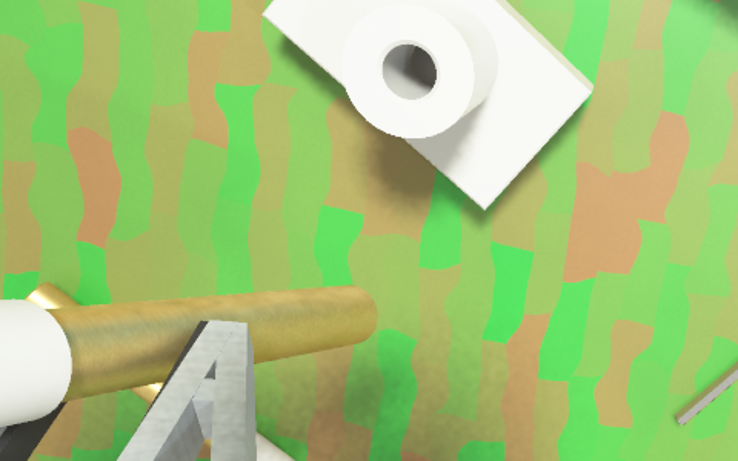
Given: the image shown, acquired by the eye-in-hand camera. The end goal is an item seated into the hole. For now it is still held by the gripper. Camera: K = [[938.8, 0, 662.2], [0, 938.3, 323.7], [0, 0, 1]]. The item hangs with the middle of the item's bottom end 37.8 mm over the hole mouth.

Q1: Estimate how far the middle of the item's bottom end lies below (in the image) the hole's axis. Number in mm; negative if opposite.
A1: 34.2
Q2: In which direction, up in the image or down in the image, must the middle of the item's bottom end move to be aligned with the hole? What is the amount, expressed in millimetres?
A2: 34.2 mm up
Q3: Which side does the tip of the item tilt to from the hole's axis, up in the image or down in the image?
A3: Down
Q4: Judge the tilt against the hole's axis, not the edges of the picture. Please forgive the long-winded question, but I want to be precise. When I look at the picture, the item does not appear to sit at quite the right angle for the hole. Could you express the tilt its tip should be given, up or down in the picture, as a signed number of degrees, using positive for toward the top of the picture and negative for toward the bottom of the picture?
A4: +14°
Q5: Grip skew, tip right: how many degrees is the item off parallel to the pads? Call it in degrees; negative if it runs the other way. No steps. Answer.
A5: 15
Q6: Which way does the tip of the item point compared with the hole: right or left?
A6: Right
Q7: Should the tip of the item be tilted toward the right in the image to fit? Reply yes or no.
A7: no
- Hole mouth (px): (408, 72)
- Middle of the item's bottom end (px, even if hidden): (351, 314)
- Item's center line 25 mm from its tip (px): (252, 328)
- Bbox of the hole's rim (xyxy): [380, 44, 435, 100]
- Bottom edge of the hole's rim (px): (410, 100)
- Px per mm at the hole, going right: 5.5
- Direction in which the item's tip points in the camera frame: [0.20, -0.08, 0.98]
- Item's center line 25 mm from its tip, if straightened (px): (301, 375)
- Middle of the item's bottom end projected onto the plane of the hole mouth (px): (403, 252)
